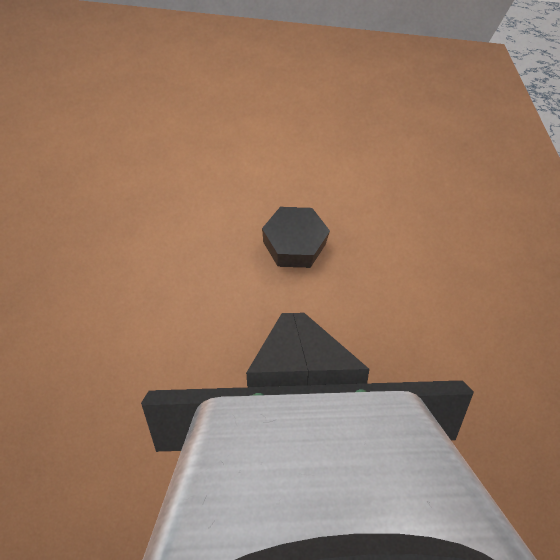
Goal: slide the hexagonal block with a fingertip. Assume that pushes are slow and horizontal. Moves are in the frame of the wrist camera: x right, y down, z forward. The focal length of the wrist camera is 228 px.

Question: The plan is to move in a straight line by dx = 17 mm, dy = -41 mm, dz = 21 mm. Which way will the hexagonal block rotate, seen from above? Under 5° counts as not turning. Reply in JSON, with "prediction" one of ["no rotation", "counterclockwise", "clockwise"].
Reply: {"prediction": "counterclockwise"}

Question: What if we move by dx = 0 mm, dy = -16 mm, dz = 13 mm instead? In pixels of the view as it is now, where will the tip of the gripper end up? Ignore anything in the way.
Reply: (291, 293)

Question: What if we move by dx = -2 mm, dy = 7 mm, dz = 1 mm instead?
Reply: (289, 330)
